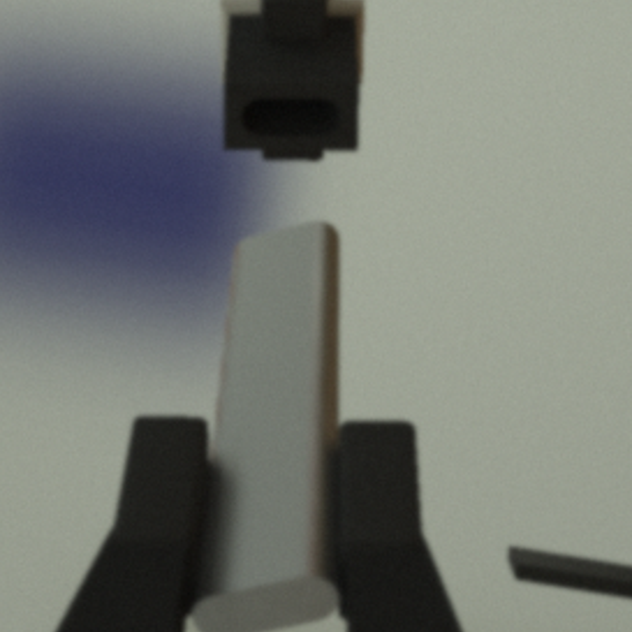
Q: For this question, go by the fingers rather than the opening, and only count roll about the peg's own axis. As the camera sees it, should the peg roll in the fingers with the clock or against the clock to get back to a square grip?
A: with the clock
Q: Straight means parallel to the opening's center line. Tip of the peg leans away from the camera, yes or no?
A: Yes
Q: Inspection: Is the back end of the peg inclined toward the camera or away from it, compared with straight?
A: The back end is inclined 1.8° toward the camera.
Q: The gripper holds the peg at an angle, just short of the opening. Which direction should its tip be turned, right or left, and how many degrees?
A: Left, 1.5 degrees
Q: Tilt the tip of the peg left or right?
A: Left
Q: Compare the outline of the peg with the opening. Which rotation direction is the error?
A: Counterclockwise
